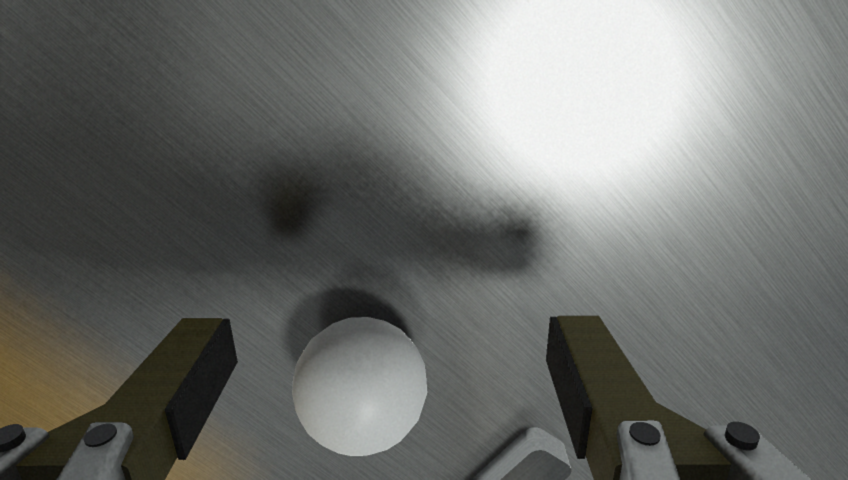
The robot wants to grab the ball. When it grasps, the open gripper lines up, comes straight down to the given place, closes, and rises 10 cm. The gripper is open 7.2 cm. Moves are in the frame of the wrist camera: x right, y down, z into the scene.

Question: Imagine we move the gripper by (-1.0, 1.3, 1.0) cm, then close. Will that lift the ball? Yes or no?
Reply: No

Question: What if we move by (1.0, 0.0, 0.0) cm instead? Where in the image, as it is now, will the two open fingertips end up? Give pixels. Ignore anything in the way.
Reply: (276, 340) and (590, 338)

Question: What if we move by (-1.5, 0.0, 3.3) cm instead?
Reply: (224, 318) and (470, 317)
